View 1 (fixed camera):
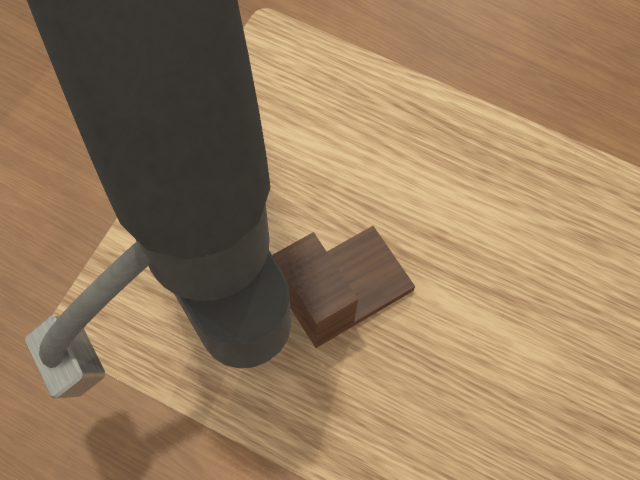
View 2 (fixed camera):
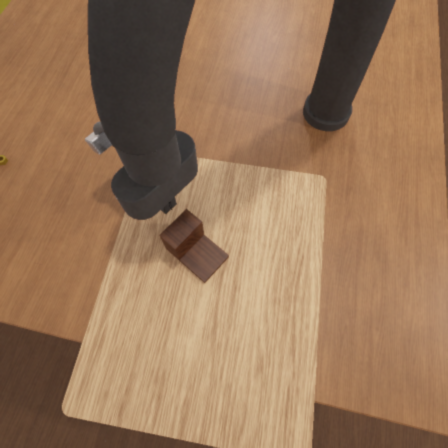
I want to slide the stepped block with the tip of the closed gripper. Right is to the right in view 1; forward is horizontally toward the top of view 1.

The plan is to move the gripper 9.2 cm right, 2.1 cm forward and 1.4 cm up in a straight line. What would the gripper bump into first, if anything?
The stepped block
